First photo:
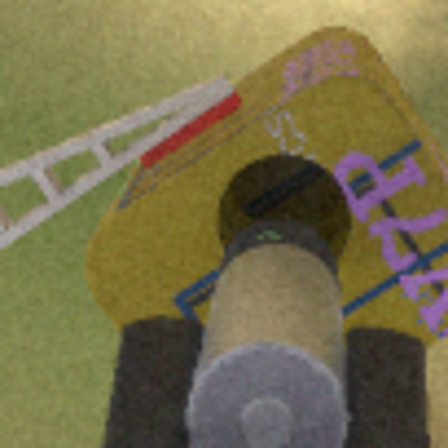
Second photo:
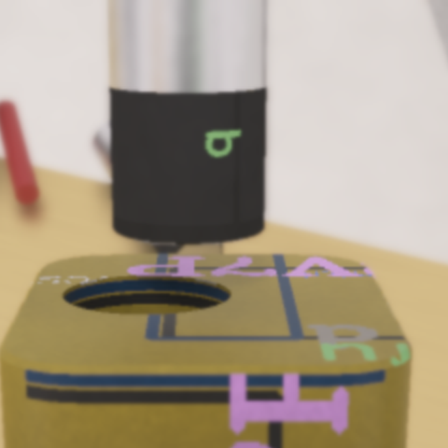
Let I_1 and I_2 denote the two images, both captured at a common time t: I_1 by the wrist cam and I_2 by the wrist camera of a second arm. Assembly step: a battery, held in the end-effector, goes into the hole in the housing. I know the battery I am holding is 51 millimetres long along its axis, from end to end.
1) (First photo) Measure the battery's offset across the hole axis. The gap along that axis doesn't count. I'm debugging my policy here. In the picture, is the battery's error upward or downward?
Downward
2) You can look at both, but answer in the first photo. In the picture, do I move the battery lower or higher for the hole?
Move it higher in the picture.
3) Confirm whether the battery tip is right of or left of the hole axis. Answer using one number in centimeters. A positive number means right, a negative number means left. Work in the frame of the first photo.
0.0
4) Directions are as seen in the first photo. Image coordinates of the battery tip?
(278,276)
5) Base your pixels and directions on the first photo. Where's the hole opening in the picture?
(283,220)
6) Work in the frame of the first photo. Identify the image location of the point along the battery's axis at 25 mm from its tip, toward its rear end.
(274,338)
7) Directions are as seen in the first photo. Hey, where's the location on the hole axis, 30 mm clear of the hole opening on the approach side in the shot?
(279,284)
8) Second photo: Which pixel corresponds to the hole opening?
(147,293)
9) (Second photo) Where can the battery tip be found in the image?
(188,231)
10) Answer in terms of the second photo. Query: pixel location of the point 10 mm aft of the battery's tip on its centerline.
(188,121)
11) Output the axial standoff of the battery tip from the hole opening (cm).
0.7
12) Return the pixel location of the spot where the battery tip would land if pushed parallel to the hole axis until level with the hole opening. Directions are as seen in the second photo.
(189,302)
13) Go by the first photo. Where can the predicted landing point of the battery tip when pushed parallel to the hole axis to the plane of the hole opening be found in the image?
(280,262)
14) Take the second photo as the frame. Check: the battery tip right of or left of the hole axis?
right
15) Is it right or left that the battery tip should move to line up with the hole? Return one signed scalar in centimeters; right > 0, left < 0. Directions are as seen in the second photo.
-0.4
